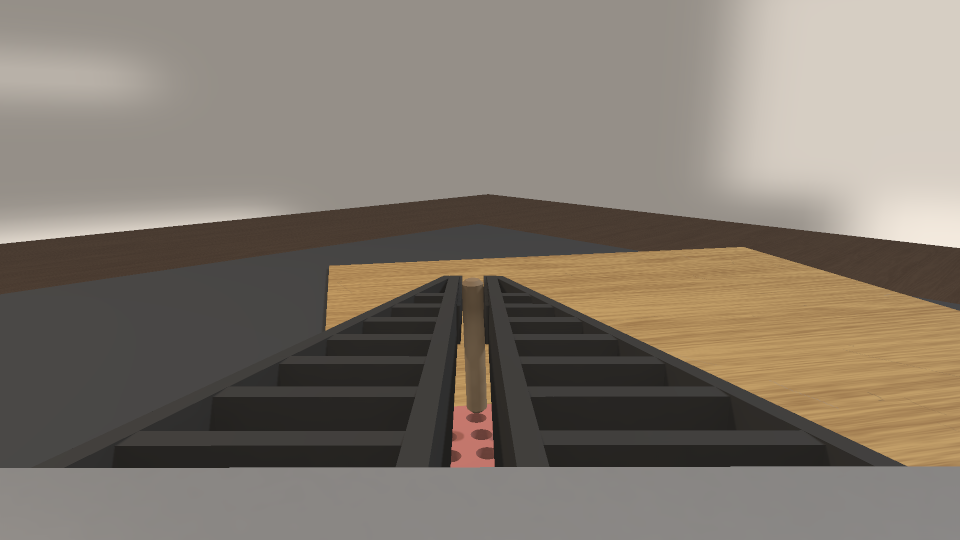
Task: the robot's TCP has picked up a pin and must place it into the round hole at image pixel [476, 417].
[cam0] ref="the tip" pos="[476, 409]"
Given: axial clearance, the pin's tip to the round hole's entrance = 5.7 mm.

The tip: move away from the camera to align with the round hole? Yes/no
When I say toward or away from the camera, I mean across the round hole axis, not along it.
yes
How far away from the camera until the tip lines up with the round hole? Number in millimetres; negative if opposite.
7.3
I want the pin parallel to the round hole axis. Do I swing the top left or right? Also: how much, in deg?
2 deg right
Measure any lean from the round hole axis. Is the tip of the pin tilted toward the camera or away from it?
away
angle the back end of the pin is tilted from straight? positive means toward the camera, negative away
+2°
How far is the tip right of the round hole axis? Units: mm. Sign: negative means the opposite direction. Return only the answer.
0.1
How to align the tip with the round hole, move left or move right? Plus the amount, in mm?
0.1 mm left
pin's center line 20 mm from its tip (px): [473, 328]
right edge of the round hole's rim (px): [486, 417]
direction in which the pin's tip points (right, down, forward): [0.03, 0.96, 0.27]
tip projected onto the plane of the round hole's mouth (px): [476, 432]
